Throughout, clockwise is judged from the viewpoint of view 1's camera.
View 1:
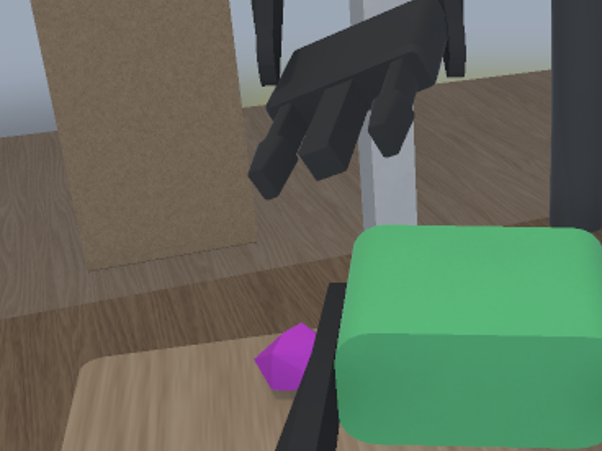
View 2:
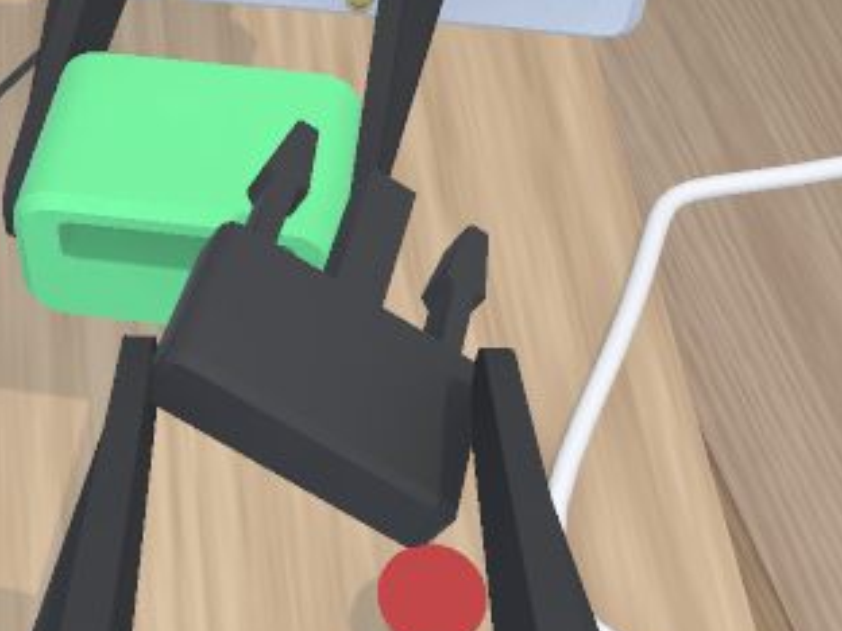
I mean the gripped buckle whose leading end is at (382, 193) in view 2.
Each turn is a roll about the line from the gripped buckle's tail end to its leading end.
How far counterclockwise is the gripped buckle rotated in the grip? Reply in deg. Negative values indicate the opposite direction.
27
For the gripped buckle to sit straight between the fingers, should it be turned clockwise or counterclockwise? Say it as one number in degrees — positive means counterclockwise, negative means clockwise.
-27
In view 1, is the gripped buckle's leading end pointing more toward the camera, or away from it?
toward
